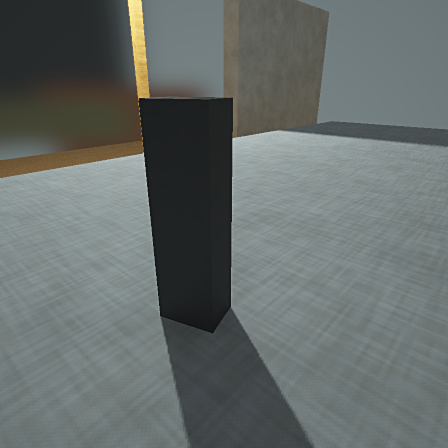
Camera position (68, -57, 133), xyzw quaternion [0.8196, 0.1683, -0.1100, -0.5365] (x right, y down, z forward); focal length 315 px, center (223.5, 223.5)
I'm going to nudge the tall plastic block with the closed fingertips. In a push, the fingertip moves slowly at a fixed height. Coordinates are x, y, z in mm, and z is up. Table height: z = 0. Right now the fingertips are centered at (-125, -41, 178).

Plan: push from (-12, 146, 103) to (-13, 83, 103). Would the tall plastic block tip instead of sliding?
Yes
